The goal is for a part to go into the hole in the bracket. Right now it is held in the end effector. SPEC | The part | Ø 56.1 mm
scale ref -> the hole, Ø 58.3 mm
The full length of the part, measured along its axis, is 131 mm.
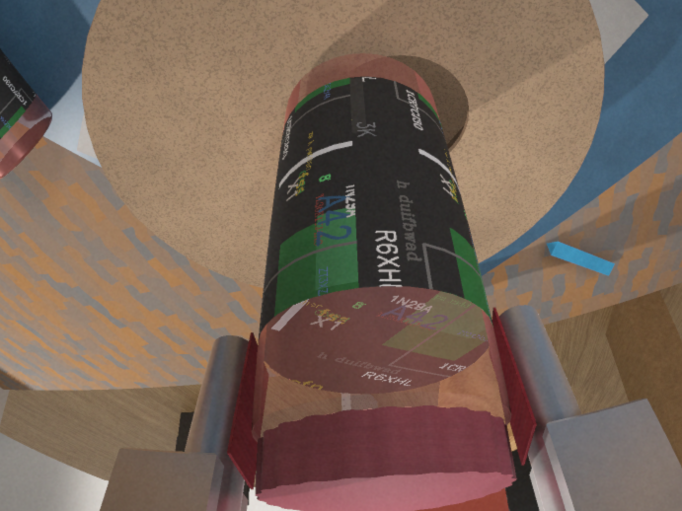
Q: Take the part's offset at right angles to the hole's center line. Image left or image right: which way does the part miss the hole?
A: Image left

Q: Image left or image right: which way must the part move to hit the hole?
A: Image right

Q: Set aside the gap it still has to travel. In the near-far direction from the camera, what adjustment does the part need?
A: Move it farther from the camera.

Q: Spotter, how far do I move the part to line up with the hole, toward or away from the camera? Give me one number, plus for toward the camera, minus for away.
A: -8 mm

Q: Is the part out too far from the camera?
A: No
